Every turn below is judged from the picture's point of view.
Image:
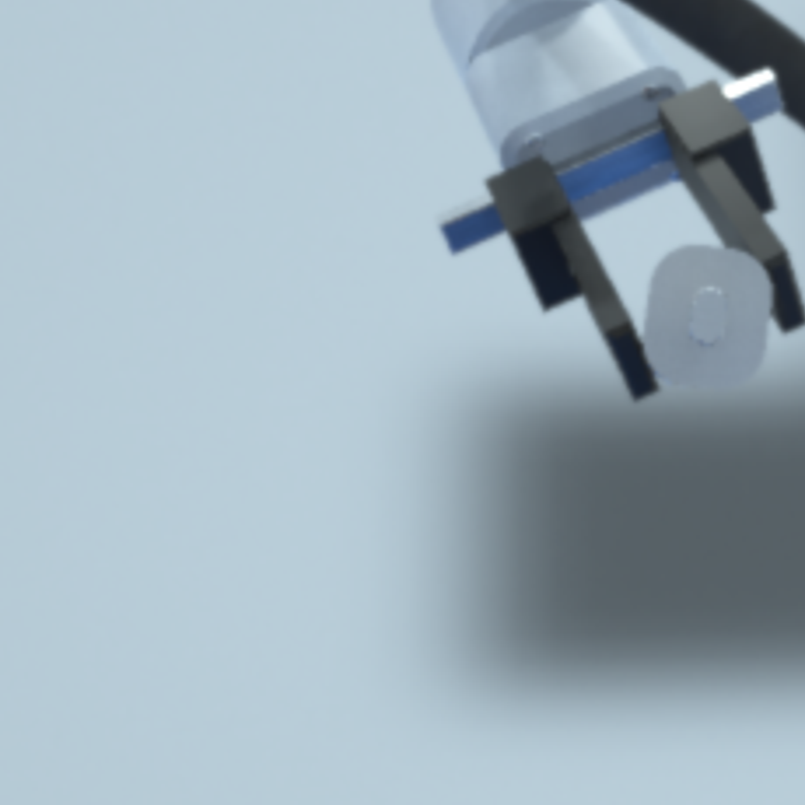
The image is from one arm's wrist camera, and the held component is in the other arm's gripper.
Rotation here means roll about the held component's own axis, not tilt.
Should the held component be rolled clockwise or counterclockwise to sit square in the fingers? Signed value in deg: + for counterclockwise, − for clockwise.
31
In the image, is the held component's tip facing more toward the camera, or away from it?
Toward
